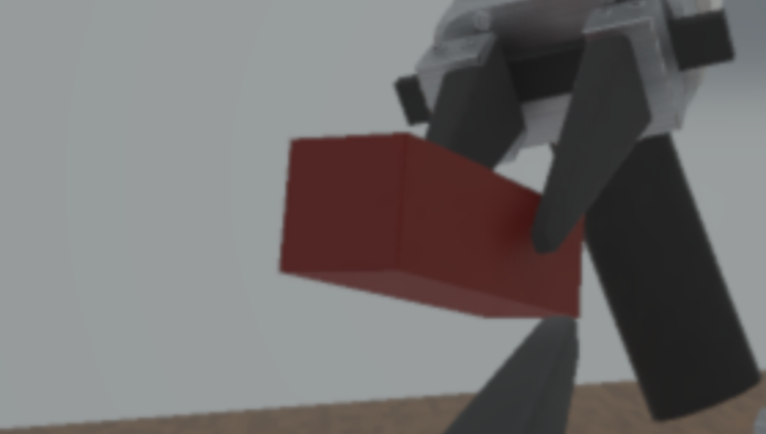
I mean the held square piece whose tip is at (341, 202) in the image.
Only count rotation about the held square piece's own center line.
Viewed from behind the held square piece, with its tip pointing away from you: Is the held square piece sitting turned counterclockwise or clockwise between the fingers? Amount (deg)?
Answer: 9 degrees counterclockwise
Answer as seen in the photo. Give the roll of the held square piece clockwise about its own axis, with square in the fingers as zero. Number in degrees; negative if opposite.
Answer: 9
